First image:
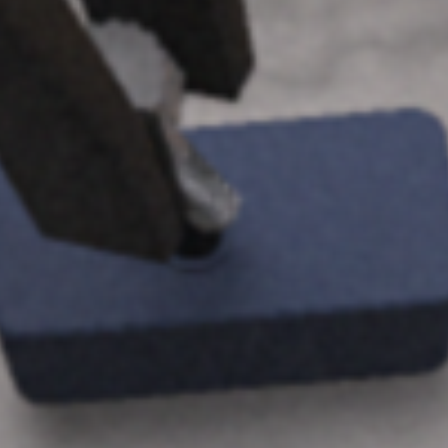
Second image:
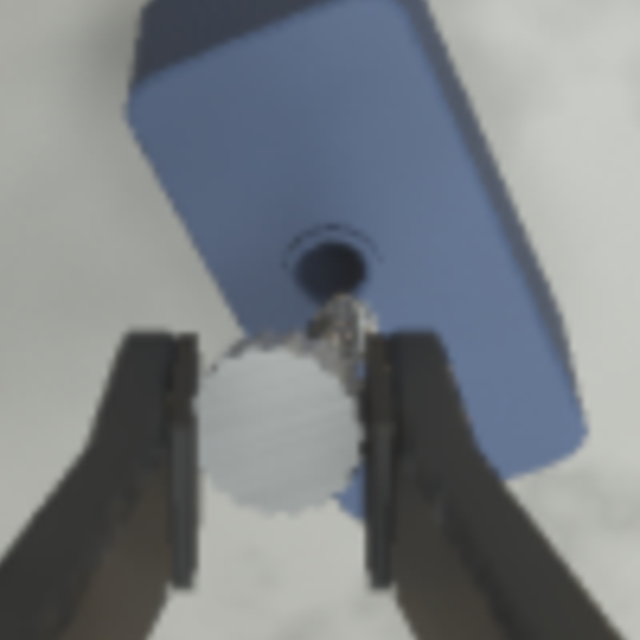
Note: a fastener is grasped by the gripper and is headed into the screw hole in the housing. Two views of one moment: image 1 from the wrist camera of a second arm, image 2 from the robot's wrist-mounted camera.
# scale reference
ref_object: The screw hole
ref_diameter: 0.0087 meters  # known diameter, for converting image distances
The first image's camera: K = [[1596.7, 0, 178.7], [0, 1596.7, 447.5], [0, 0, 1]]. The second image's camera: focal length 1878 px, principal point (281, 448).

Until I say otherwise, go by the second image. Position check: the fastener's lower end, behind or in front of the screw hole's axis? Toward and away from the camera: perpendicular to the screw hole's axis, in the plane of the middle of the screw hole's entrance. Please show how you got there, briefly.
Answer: The second image: tip at (346, 325), screw hole at (331, 273)
The first image: tip at (216, 209), screw hole at (192, 234)
Let g be the gap along the axis, d the offset away from the second image's camera, and s the offset to the right in the second image
s ≈ 1.6 mm
In the second image it looks 6.6 mm out along the axis: 0.53 g + 0.85 d - 0.01 s = 6.6
In the first image it looks 3.4 mm out along the axis: 0.52 g - 0.32 d + 0.79 s = 3.4
Solving: g = 6.4 mm, d = 3.8 mm
So: Behind
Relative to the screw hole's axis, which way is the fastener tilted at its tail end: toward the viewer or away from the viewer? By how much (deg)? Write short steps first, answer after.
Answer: Tip at (346, 325)
30 mm back along its center line: (295, 400)
If it were straight, that would be at (353, 471)
The difference has a component of 63.0 px toward the viewer
At about 7.15 px/mm, that's 63.0 / 7.15 = 8.8 mm
Its tail end leans asin(8.8 / 30) = 17° that way, so its tip points away from the viewer
So: 17 deg toward
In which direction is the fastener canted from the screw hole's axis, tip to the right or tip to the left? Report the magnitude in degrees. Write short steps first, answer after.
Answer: Tip at (346, 325)
30 mm back along its center line: (295, 400)
If it were straight, that would be at (353, 471)
The difference has a component of 54.4 px to the left
At about 8.93 px/mm, that's 54.4 / 8.93 = 6.1 mm
Its tail end leans asin(6.1 / 30) = 12° that way, so its tip points to the right
So: 12 deg right
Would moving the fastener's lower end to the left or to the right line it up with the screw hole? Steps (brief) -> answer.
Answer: Tip at (346, 325), screw hole at (331, 273)
Gap along the axis ≈ 6.5 mm
Pushed straight in, it lands at (345, 297)
Its miss has a component of 12.3 px to the right
Scale that way ≈ 7.83 px/mm
Offset = 12.3 / 7.83 = 1.6 mm
So: Left
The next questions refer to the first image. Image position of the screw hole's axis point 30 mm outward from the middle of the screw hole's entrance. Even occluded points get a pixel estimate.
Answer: (181, 123)
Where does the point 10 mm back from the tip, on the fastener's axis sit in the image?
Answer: (191, 182)
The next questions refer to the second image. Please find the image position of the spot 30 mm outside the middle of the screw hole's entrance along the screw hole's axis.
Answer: (337, 412)
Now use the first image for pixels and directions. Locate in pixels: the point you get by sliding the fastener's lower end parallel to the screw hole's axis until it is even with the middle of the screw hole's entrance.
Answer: (218, 231)
